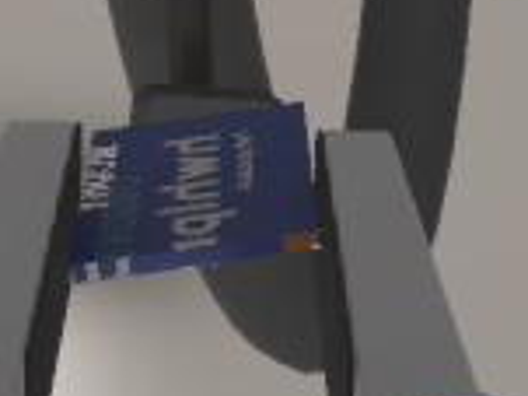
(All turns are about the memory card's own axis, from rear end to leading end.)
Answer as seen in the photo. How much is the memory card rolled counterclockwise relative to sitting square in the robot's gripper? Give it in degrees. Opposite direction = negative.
10
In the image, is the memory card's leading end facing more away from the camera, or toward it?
away
